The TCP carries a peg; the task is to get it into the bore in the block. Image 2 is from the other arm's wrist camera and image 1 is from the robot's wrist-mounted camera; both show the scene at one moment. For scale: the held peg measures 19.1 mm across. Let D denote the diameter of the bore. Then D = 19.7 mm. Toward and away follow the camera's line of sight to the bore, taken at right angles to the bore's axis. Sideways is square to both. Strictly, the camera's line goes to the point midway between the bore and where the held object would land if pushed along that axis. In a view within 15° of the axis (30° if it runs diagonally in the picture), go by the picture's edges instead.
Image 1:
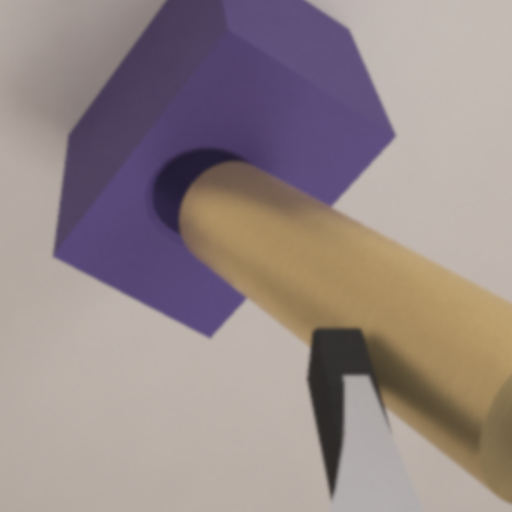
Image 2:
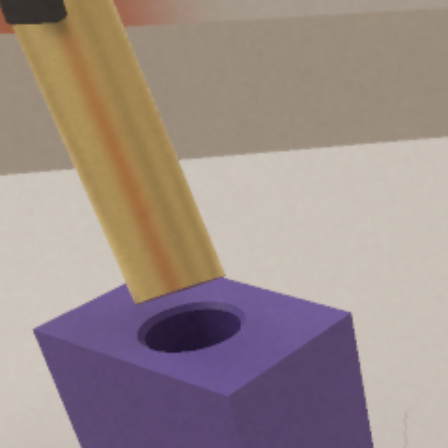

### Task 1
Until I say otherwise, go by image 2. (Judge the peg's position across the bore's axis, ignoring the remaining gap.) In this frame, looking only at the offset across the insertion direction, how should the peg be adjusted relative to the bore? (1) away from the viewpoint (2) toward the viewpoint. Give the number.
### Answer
2
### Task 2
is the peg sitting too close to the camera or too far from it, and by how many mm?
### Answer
too far from the camera, 4 mm
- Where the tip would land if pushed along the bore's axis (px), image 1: (226, 193)
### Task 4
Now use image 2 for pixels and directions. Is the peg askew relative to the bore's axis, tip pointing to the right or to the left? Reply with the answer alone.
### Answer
Right
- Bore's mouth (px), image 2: (192, 325)
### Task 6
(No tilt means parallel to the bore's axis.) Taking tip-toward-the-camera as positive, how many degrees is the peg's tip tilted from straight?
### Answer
26 degrees
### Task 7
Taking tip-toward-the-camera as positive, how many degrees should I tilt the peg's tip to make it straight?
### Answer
-26 degrees
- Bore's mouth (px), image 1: (205, 199)
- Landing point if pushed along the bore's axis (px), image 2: (189, 317)
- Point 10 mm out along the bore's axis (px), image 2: (179, 283)
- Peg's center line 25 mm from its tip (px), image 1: (302, 262)
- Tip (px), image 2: (181, 290)
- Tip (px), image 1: (228, 214)
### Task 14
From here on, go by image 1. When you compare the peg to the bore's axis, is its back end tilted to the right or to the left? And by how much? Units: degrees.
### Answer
Right, 24°
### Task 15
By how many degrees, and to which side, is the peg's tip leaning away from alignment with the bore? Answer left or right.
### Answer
24 degrees, left
